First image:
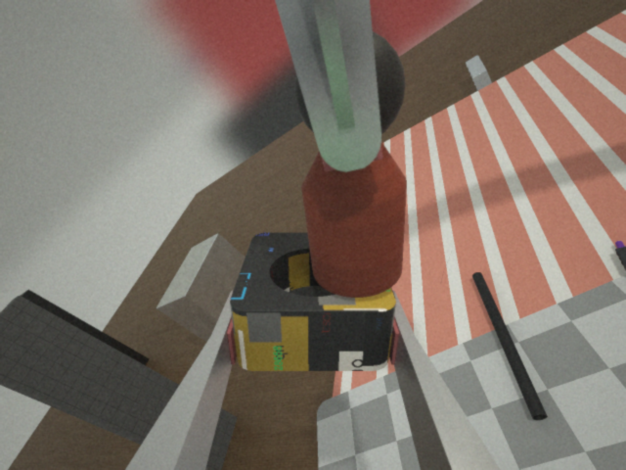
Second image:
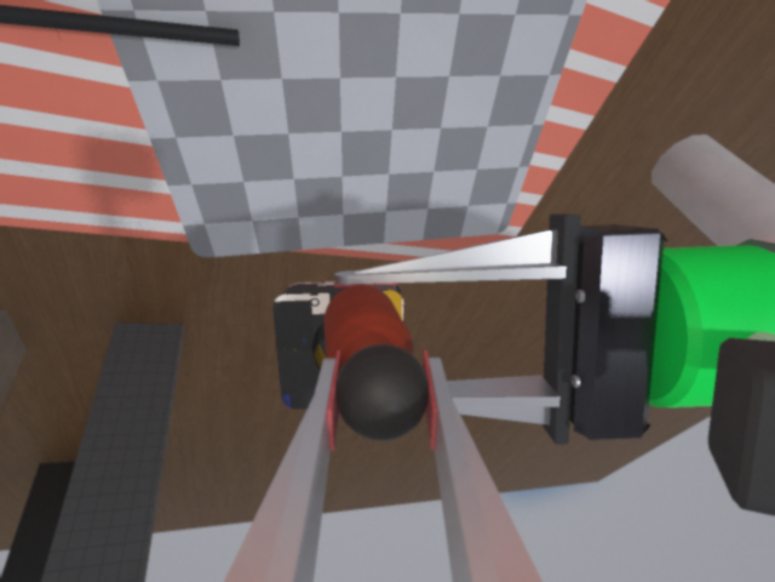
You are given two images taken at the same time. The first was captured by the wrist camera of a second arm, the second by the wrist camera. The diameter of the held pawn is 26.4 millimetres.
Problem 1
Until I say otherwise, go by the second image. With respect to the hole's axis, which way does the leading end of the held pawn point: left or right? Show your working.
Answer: Leading end at [360, 319]
50 mm back along its center line: [382, 391]
If it were straight, that would be at [350, 374]
The difference has a component of 34.6 px right
At about 4.0 px/mm, that's 34.6 / 4.0 = 8.6 mm
Its rear end leans asin(8.6 / 50) = 10° that way, so its leading end points left
Answer: Left
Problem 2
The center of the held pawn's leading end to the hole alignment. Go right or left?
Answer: Left
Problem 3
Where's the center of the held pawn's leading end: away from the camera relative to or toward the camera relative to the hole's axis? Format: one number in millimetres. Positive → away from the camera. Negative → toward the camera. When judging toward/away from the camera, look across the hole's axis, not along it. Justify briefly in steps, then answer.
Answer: The second image: leading end at [360, 319], hole at [350, 349]
The first image: leading end at [356, 267], hole at [315, 269]
Let g be the gap along the axis, d the offset away from the second image's camera, and s the offset to the right in the second image
s ≈ 1.5 mm
In the second image it looks -11.0 mm out along the axis: 0.34 g + 0.94 d - 0.01 s = -11.0
In the first image it looks 0.8 mm out along the axis: 0.85 g + 0.12 d - 0.51 s = 0.8
Solving: g = 3.7 mm, d = -13.0 mm
Answer: -13.0
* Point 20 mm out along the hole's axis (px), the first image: [315, 210]
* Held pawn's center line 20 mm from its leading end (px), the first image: [354, 209]
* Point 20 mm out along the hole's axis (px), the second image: [346, 369]
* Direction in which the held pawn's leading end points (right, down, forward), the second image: [-0.17, -0.30, 0.94]
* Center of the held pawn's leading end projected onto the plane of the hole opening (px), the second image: [360, 317]
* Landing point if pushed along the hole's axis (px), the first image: [356, 277]
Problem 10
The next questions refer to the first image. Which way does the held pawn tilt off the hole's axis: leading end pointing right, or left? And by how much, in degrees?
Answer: Right, 5°
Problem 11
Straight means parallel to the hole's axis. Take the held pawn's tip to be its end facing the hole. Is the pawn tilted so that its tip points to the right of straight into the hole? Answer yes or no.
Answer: yes
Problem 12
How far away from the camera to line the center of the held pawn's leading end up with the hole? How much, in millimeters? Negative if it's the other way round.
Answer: 3.6
